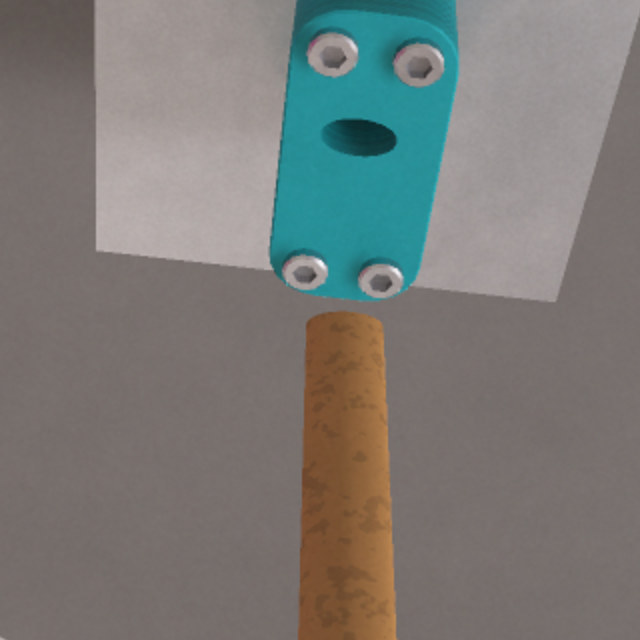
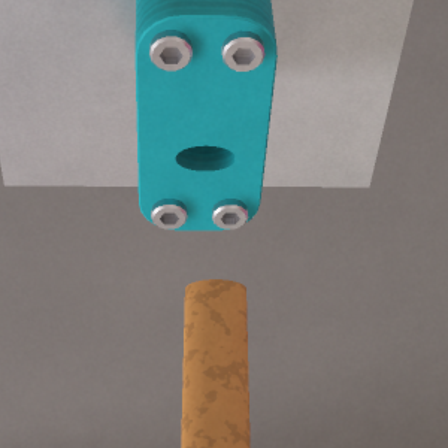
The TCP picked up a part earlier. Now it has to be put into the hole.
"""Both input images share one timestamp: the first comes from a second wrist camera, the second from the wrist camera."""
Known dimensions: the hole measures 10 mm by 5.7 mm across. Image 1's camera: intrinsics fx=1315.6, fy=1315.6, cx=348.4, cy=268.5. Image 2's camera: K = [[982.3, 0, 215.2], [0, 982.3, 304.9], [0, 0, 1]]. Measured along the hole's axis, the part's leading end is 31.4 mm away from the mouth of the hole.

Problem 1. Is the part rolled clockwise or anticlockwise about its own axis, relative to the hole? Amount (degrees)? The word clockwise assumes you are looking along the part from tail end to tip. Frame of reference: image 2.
anticlockwise, 3°
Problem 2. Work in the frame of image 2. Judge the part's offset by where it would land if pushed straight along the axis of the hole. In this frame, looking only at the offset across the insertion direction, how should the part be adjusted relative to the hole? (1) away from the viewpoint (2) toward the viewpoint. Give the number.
1
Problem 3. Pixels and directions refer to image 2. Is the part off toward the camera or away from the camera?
toward the camera
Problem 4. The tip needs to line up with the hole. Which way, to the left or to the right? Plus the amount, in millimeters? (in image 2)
left, 0.6 mm
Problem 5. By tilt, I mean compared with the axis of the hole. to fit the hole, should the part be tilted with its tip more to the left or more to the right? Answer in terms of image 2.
left
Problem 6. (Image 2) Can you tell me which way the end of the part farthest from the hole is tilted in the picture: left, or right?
Left
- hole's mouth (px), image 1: (358,137)
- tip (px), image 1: (344,326)
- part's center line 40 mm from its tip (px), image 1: (347,625)
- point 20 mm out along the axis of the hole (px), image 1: (354,232)
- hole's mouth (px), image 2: (205,158)
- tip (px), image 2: (215,289)
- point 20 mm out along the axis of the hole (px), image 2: (210,250)
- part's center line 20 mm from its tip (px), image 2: (215,409)
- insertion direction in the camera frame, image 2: [-0.04, -0.79, 0.61]
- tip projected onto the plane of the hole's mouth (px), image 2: (207,137)
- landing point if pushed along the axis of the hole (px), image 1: (352,166)
